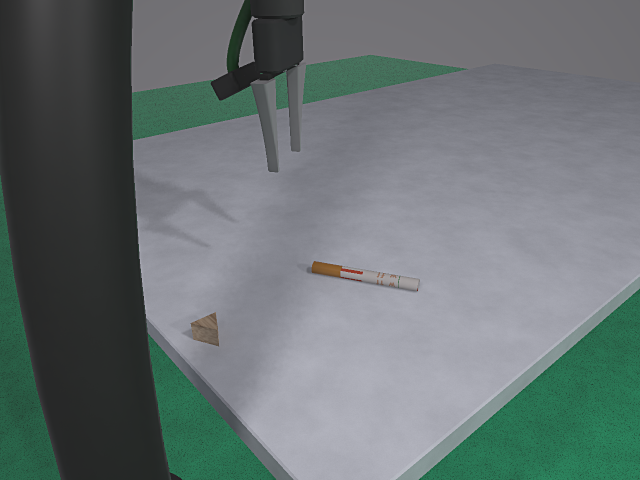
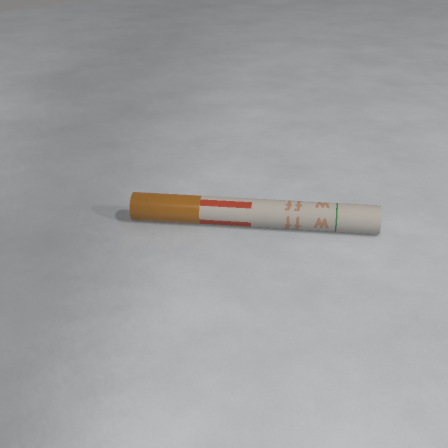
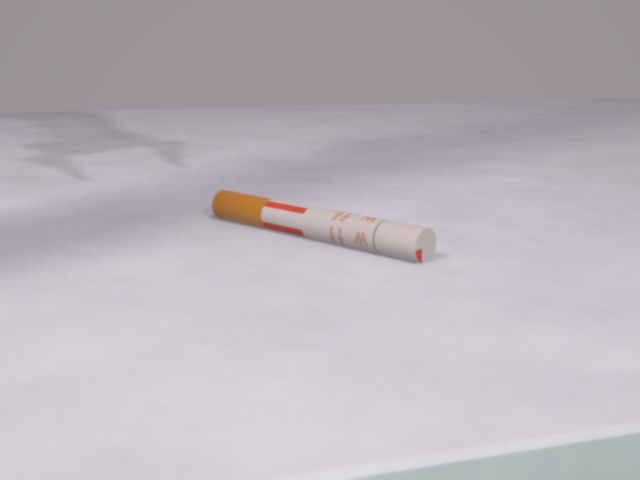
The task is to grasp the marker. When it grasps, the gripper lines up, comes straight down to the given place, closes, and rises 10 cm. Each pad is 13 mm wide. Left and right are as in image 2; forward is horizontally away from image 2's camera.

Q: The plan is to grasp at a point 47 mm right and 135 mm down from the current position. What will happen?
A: The fingers miss it, and close on air.
